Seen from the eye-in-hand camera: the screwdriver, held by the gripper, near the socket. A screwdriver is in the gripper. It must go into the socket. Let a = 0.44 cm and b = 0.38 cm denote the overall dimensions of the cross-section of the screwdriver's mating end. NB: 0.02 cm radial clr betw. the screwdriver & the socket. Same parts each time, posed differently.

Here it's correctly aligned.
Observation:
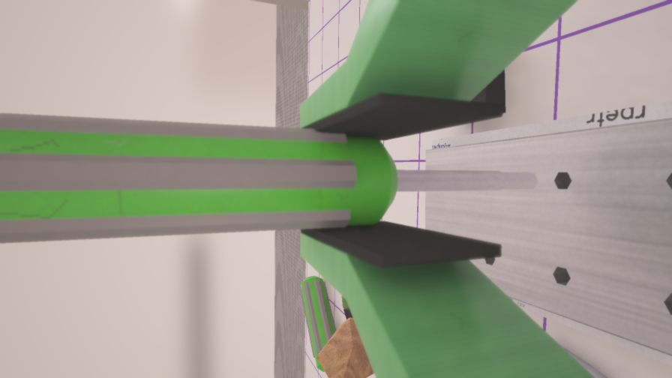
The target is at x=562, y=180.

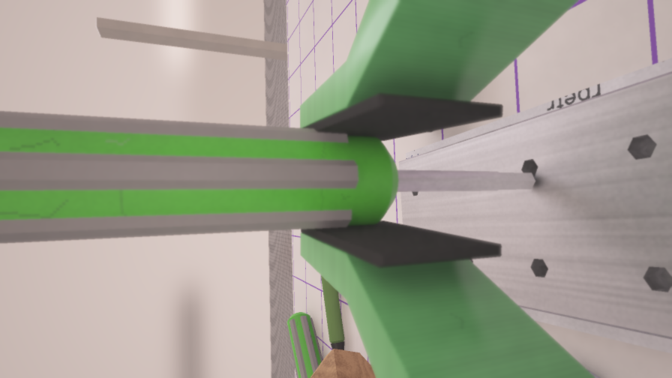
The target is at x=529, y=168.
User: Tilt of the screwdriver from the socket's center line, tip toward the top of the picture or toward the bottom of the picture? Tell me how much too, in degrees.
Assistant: 0°
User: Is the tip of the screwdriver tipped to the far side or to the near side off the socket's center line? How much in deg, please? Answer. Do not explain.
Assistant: 0°
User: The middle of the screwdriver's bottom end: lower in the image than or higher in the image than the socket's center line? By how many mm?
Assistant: 3.0 mm lower
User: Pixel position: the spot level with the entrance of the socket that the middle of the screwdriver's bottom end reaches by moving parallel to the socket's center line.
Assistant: x=531, y=181
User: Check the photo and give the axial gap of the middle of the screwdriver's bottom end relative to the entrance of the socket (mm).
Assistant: 0.9

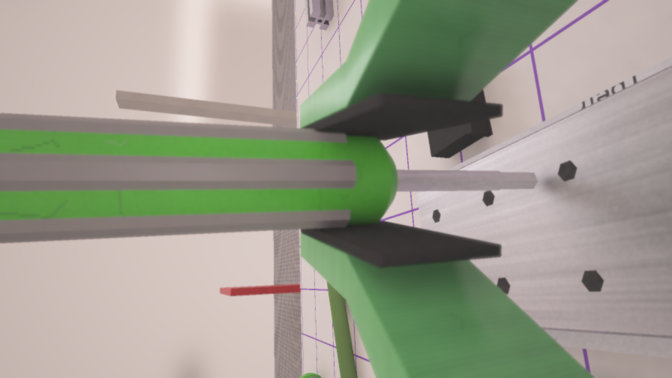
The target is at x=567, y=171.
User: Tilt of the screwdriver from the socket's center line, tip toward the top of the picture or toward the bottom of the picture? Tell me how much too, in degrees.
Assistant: 3° up
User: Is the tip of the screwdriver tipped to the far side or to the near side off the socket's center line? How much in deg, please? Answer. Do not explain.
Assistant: 0°
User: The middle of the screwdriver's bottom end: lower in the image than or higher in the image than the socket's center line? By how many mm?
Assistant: 2.7 mm lower
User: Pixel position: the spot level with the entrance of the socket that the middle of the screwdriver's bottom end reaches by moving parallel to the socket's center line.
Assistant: x=537, y=181
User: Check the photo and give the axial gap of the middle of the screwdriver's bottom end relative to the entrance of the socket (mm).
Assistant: 2.2

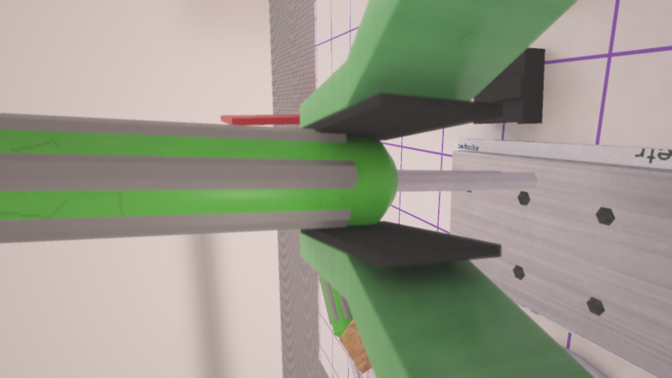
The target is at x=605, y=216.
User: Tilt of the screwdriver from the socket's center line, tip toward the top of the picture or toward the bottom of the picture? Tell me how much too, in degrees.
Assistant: 4° down
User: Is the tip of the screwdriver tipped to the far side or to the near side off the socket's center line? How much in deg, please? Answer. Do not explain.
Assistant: 1° to the far side
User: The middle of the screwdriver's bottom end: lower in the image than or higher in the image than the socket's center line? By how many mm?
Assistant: 10.4 mm higher
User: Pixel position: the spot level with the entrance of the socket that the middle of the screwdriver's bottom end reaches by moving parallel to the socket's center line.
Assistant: x=585, y=175
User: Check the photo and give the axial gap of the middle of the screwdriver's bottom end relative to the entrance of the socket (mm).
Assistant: 18.2

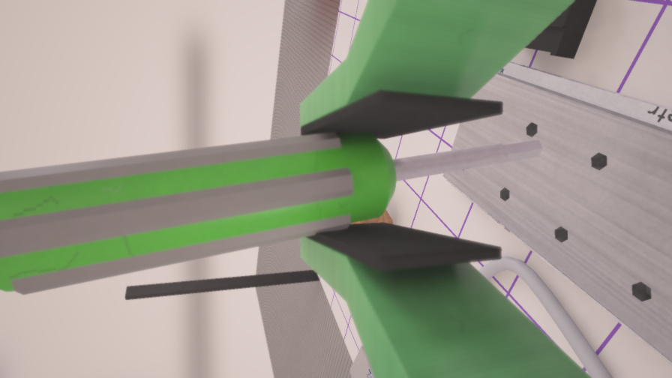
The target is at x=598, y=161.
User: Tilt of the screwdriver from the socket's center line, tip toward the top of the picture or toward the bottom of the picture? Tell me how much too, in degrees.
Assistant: 9° up
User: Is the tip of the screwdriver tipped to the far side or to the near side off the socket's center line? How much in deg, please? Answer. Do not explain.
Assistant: 2° to the near side
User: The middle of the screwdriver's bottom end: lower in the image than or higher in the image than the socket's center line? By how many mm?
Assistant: 2.8 mm higher
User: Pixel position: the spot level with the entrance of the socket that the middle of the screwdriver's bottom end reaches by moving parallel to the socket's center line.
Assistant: x=615, y=151
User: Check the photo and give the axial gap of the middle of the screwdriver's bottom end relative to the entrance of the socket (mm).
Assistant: 27.2

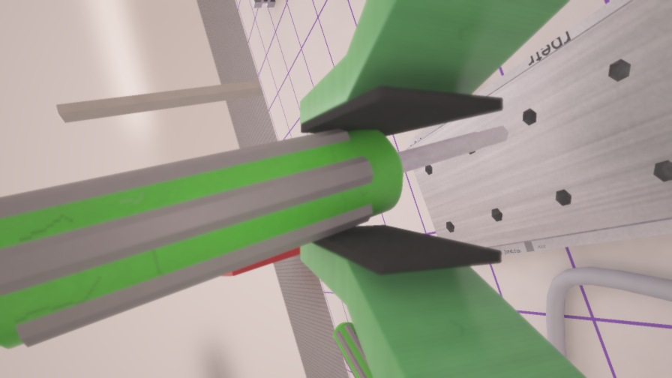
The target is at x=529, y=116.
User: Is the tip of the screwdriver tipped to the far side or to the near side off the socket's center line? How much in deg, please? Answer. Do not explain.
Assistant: 6° to the far side
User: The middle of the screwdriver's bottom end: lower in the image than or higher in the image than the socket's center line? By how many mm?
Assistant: 2.5 mm lower
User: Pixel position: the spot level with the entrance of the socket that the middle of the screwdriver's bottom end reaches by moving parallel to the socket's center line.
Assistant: x=539, y=124
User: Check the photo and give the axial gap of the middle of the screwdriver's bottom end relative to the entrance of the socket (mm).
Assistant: 14.2

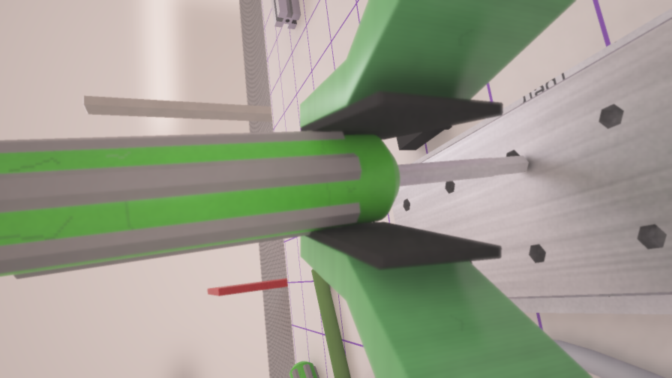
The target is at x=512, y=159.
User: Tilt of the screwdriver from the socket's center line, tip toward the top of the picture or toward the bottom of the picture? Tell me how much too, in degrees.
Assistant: 3° up
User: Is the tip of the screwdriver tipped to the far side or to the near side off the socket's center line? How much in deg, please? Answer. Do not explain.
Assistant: 1° to the far side
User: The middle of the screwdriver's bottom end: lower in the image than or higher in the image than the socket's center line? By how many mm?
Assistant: 1.3 mm lower
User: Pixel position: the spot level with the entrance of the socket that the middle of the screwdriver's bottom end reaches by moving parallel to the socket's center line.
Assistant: x=522, y=164
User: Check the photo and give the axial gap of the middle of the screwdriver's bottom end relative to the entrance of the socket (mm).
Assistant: 0.3

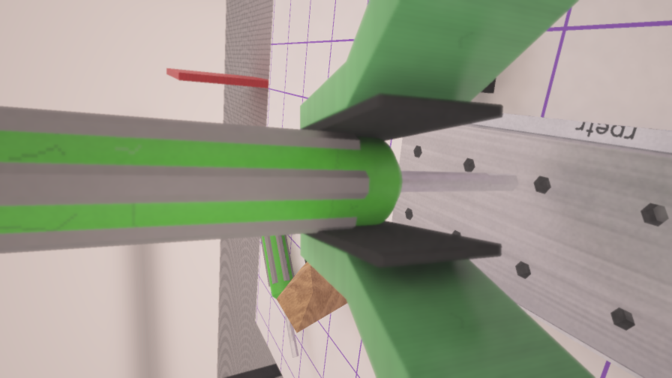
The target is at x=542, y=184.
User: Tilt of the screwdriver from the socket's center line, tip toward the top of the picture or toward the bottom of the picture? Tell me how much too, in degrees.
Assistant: 2° down
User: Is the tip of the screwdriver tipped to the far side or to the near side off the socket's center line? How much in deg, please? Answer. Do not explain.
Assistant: 1° to the far side
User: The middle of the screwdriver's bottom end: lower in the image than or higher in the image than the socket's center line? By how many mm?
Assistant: 1.1 mm higher
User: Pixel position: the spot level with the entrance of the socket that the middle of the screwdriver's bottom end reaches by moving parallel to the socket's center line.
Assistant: x=530, y=181
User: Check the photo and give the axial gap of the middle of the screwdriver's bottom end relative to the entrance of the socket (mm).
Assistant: 7.3
